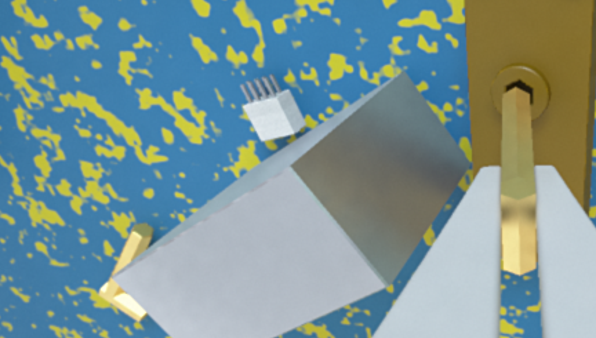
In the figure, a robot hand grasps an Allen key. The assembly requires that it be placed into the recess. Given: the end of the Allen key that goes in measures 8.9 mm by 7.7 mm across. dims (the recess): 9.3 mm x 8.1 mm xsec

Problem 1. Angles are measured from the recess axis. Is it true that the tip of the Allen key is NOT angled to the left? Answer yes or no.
no

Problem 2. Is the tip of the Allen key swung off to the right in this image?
No.

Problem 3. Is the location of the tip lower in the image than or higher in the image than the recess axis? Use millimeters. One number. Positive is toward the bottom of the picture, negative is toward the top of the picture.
0

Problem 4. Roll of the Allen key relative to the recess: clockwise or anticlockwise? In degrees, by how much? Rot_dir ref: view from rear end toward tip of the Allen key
0 deg

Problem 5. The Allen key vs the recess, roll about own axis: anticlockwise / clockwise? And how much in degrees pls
0 deg

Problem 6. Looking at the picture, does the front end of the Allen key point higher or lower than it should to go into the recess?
higher
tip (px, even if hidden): (516,100)
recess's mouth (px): (519,95)
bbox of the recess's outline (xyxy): [505, 81, 532, 109]
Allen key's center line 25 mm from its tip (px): (517,145)
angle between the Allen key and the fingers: 0 deg
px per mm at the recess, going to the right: 3.3
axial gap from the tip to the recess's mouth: 4 mm
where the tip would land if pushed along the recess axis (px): (519,95)
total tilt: 16 deg
